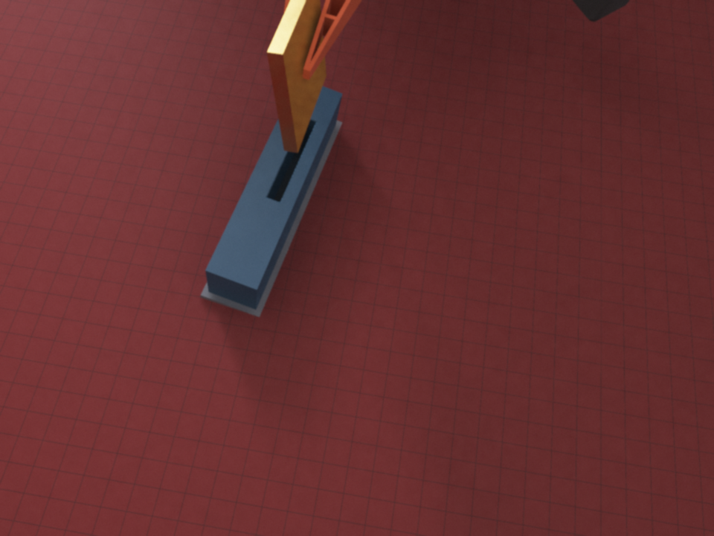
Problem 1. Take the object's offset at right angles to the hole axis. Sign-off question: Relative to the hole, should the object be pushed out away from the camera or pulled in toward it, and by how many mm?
In toward the camera, 8.6 mm
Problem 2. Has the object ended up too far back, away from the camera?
Yes
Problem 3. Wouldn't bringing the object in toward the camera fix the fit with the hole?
Yes
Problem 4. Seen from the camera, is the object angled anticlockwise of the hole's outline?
Yes
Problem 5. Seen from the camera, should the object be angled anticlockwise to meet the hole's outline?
No
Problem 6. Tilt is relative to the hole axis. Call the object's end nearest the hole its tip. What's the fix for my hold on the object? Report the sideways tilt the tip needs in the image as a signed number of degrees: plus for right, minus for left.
-11°
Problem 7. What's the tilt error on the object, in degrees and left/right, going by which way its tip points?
11° right
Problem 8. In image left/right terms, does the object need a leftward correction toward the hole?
Yes
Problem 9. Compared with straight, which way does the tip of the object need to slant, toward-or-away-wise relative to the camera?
Away from the camera
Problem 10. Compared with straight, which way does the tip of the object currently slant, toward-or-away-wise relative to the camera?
Toward the camera
